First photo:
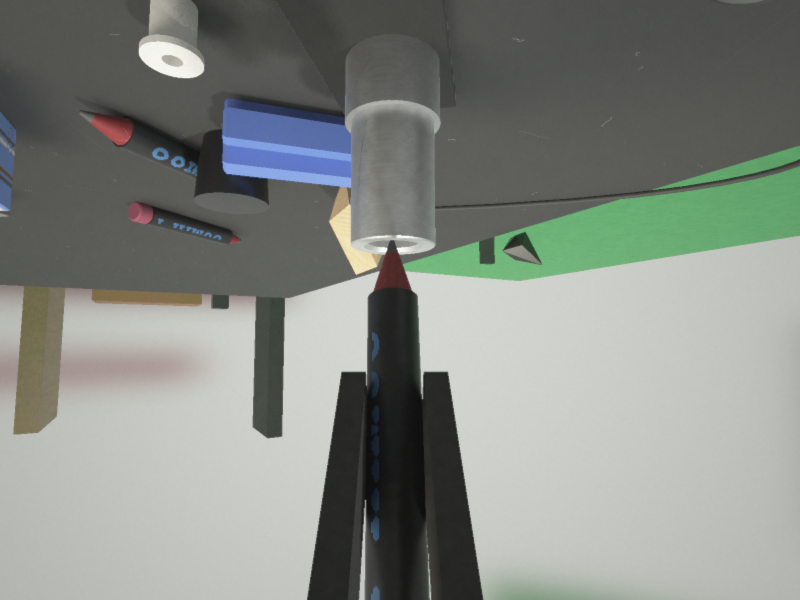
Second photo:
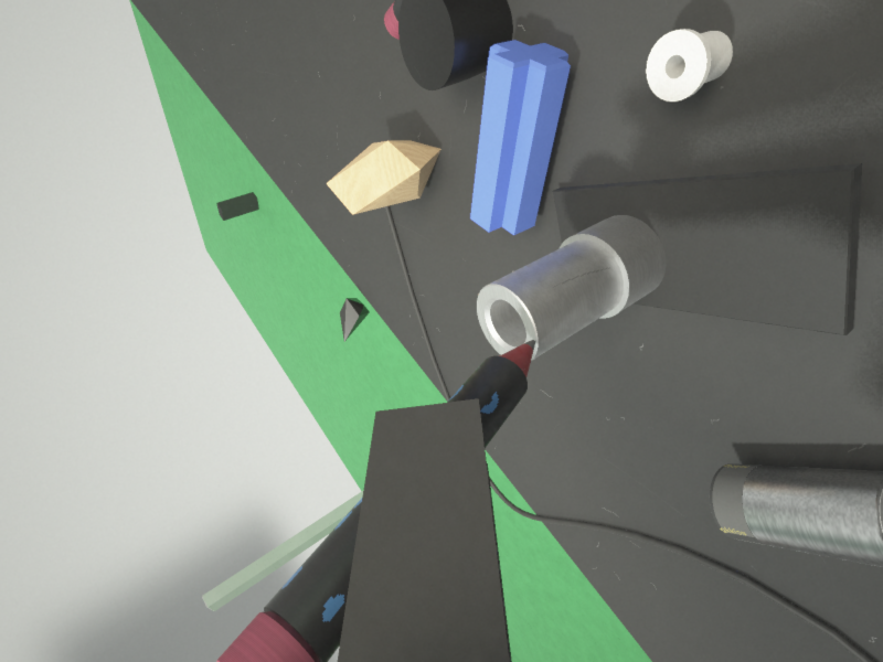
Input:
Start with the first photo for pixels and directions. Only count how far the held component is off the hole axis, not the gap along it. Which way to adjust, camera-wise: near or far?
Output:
Far.

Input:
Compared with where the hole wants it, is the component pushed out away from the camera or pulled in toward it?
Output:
Pulled in

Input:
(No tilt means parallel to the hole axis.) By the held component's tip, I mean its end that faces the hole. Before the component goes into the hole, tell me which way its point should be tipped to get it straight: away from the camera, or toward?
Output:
Toward
